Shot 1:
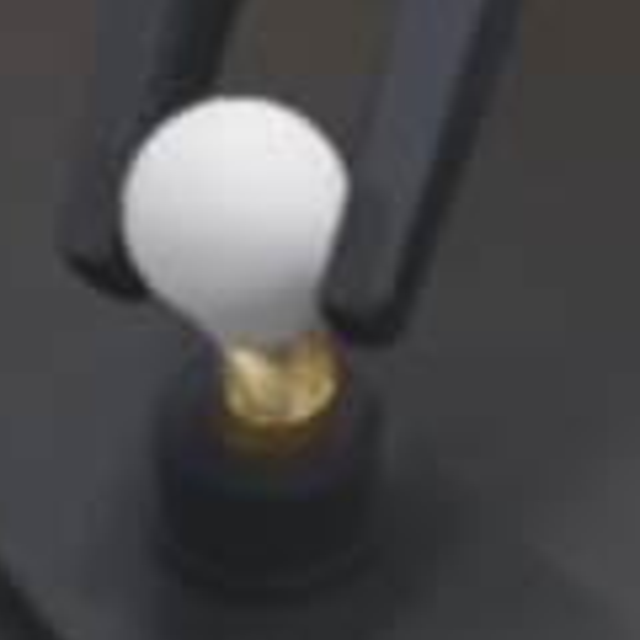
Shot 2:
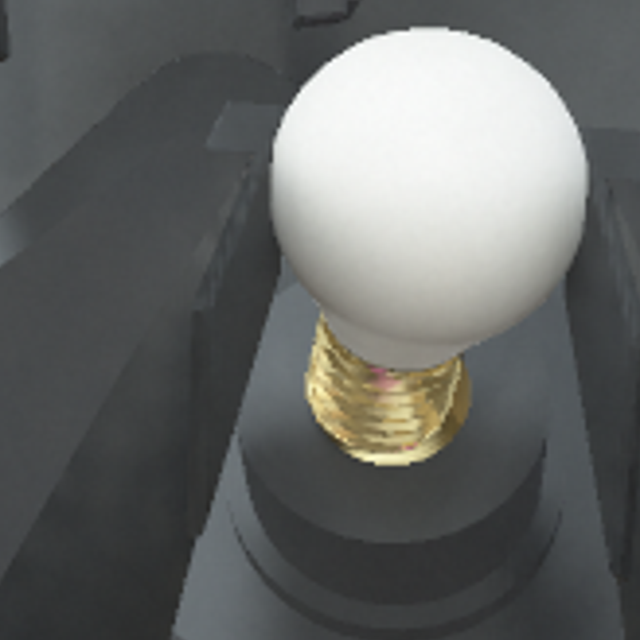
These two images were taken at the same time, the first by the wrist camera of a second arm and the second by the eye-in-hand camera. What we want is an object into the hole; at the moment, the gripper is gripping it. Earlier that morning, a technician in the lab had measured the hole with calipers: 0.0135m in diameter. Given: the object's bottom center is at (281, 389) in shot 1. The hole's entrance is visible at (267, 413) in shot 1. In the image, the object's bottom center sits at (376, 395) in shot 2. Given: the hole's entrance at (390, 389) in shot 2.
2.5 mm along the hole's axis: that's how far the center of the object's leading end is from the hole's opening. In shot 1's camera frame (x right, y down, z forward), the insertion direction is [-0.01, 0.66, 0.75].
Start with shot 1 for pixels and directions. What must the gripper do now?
Tilt the object's rear end 11° to the right and 5° away from the viewer, pivoting on its bottom. Move the object 1.5 mm to the left and 1.5 mm toward the viewer. Then push it straight in.
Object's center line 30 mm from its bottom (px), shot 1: (229, 180)
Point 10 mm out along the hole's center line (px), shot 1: (268, 345)
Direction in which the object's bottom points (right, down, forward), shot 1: [0.18, 0.59, 0.79]
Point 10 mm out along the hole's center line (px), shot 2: (387, 329)
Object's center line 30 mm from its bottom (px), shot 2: (436, 148)
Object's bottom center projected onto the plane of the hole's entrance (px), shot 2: (377, 409)
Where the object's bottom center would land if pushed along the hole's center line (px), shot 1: (281, 405)
